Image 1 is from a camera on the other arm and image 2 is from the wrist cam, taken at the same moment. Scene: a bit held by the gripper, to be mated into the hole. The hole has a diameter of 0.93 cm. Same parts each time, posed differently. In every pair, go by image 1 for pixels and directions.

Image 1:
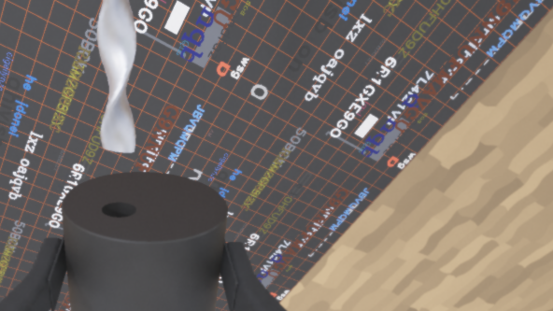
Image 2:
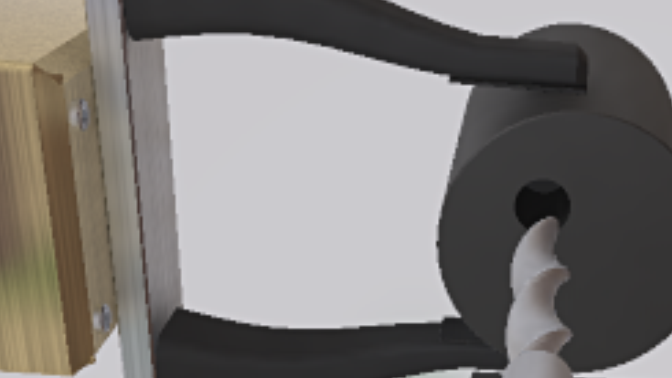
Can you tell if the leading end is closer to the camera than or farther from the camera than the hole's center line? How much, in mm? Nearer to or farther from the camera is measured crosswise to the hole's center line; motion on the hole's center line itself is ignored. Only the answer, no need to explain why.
0.0 mm

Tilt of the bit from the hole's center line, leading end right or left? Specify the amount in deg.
0 degrees

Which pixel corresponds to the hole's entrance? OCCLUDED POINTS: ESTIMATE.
(119, 209)

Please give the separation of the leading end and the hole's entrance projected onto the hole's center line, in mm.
16.4 mm

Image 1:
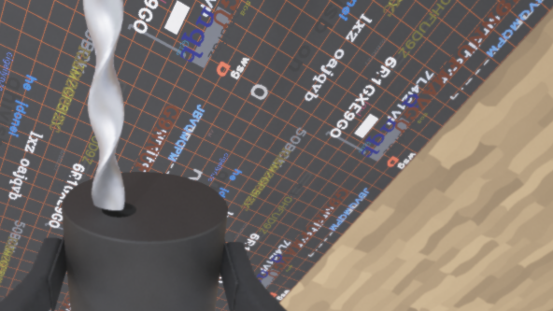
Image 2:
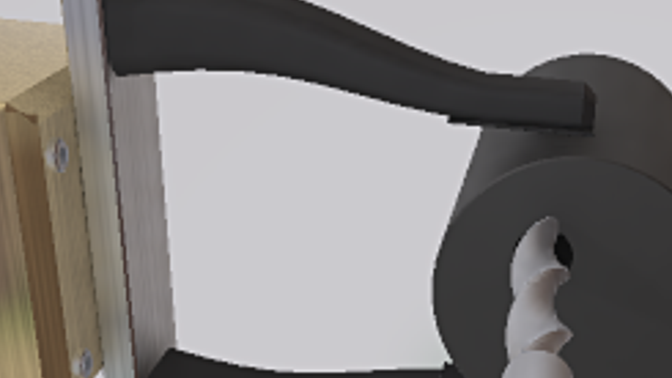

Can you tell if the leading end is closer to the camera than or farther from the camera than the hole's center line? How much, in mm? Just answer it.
Closer, 0.2 mm

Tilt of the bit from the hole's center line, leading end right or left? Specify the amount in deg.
0 degrees

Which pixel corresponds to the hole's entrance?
(119, 209)

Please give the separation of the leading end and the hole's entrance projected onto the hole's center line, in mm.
1.1 mm

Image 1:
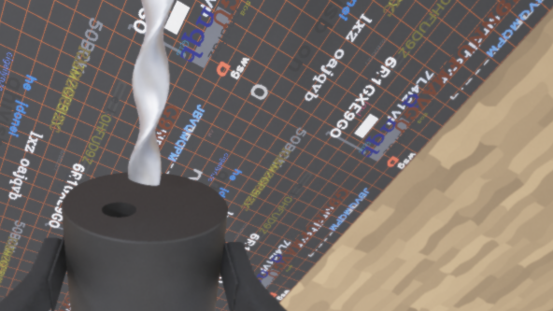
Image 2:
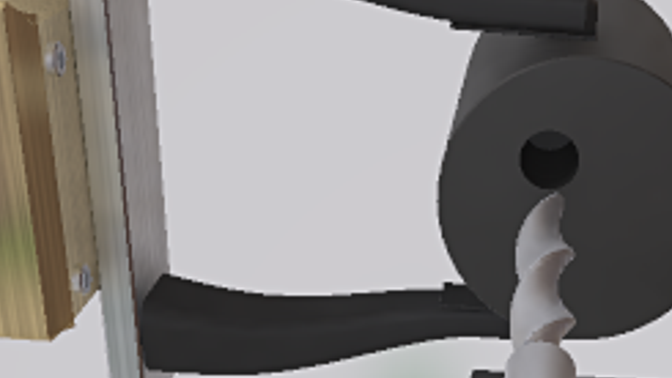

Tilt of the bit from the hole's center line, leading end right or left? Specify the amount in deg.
Left, 3 degrees

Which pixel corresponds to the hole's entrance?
(119, 209)

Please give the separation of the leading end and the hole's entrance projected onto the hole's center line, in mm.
8.2 mm
